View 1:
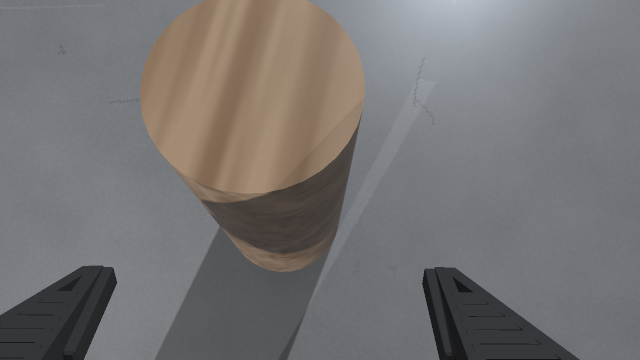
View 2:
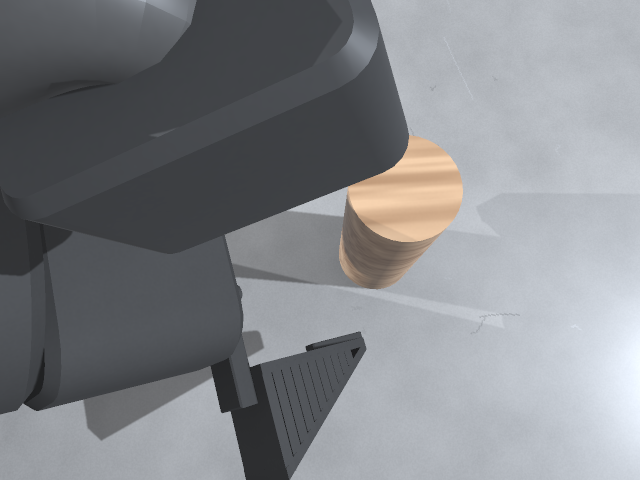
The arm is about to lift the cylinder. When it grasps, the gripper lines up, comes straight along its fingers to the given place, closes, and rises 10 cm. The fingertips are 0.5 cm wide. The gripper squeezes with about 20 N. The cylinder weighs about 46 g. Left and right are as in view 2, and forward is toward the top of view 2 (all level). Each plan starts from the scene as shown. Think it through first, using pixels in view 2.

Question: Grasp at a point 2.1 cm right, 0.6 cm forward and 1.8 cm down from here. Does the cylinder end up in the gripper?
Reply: Open fingertips: (353, 170) and (403, 320)
Their height above the table: 2.0 cm
Way in: clear.
The fingers overlap it by 2.3 cm from their tips.
Width at the pads: 3.2 cm
Once gripped, the pads press on it head-on.
Weight: about 46 g
Center of mass: (386, 228)
The pads can hold that.
Answer: Yes.

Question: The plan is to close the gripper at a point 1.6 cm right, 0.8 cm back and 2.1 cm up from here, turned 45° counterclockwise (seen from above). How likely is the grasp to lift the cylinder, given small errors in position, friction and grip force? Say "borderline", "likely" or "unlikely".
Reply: Open fingertips: (290, 207) and (468, 302)
Their height above the table: 5.8 cm
Way in: clear.
The fingers overlap it by 0.5 cm from their tips.
They only catch its edge, so the first finger pushes it aside.
Answer: unlikely

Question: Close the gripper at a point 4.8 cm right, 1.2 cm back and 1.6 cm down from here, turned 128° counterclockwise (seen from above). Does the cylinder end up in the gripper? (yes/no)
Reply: Open fingertips: (400, 351) and (487, 217)
Their height above the table: 2.2 cm
Way in: clear.
Between the pads: nothing. They close 1.8 cm short of it.
Answer: no

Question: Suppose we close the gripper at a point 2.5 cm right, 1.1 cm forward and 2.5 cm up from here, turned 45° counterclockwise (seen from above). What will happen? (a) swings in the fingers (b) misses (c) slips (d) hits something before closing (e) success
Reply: Open fingertips: (317, 154) and (497, 245)
Their height above the table: 6.3 cm
Way in: clear.
The fingers overlap it by 3.2 cm from their tips.
Width at the pads: 3.2 cm
Once gripped, the pads press on it head-on.
Weight: about 46 g
Center of mass: (386, 228)
The pads can hold that.
Answer: e
